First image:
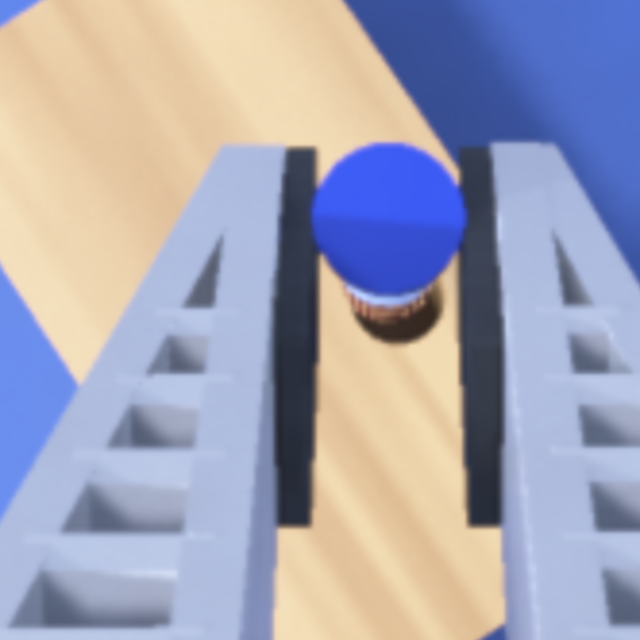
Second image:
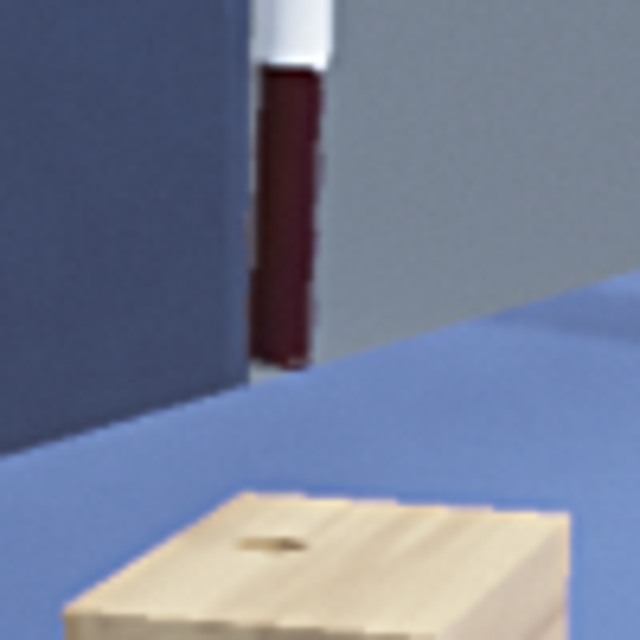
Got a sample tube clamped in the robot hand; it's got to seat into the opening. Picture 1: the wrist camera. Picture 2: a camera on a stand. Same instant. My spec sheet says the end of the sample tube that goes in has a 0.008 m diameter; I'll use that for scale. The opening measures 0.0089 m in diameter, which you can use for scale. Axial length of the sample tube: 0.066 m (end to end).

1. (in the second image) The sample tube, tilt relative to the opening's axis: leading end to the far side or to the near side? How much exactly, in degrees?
near side, 2°

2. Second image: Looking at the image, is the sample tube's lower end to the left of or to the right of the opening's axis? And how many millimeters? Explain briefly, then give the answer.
Leading end at [277, 365], opening at [270, 544]
Gap along the axis ≈ 20.3 mm
Pushed straight in, it lands at [277, 545]
Its miss has a component of 7.1 px right
Scale that way ≈ 8.79 px/mm
Offset = 7.1 / 8.79 = 0.8 mm
Final answer: right, 0.8 mm

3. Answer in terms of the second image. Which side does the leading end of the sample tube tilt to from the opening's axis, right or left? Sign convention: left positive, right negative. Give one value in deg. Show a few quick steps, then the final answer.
Leading end at [277, 365]
30 mm back along its center line: [289, 88]
If it were straight, that would be at [278, 88]
The difference has a component of 11.0 px right
At about 9.14 px/mm, that's 11.0 / 9.14 = 1.2 mm
Its top leans asin(1.2 / 30) = 2° that way, so its leading end points left
Final answer: +2

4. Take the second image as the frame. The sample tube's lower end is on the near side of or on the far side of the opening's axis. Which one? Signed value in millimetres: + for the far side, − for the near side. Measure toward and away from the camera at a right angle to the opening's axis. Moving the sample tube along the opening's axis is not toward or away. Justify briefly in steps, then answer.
Leading end at [277, 365], opening at [270, 544]
Gap along the axis ≈ 20.3 mm
Pushed straight in, it lands at [277, 545]
Its miss has a component of 1.0 px to the near side
Scale that way ≈ 1.68 px/mm
Offset = 1.0 / 1.68 = 0.6 mm
Final answer: -0.6

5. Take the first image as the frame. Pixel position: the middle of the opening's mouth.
[397, 298]

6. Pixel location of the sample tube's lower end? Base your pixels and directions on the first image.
[387, 275]

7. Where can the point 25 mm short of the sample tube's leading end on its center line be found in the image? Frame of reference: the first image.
[387, 257]

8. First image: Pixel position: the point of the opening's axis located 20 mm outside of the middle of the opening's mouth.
[398, 273]

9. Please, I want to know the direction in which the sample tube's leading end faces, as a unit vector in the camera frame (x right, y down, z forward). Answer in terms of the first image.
[0.00, 0.10, 0.99]

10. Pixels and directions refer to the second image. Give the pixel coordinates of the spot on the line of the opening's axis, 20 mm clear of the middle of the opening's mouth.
[270, 367]

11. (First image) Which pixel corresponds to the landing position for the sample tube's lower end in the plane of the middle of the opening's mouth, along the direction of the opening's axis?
[387, 300]

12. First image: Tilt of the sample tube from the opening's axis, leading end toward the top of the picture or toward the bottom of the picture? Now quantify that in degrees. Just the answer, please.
up, 3°

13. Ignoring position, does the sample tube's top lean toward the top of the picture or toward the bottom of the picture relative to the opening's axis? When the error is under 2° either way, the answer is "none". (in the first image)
down
